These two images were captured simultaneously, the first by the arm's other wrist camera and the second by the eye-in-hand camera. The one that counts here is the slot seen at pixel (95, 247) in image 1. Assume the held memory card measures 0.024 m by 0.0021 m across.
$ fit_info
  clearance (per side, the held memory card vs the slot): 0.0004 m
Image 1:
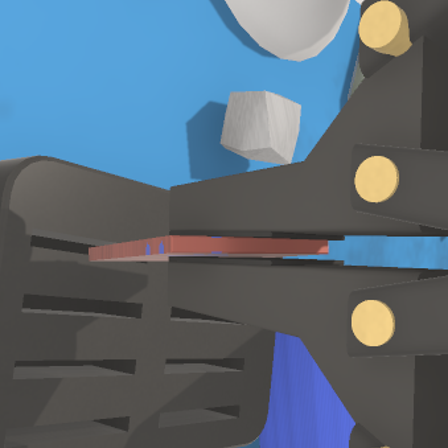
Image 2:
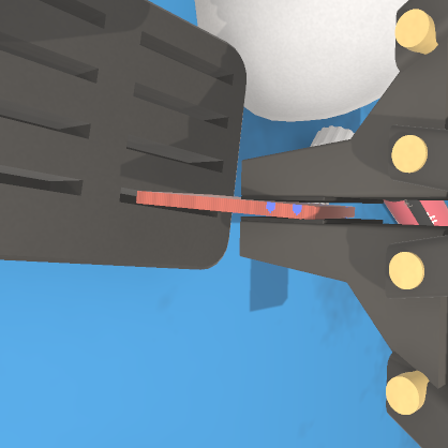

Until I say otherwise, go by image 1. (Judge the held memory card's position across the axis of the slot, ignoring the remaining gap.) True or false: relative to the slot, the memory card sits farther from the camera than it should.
True
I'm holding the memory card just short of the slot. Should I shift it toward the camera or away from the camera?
I should shift it toward the camera.
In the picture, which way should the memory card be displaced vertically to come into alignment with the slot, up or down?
Up
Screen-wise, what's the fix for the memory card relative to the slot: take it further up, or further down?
Take it further up on the screen.
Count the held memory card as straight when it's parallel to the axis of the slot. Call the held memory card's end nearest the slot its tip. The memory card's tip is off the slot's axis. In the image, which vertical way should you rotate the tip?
Up
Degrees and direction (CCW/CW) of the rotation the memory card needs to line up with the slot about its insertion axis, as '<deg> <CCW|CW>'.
7 CW
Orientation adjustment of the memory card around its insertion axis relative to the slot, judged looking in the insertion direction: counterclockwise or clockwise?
clockwise
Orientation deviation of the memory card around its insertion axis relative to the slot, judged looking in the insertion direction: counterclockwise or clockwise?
counterclockwise
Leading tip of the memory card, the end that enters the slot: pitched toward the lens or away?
Away
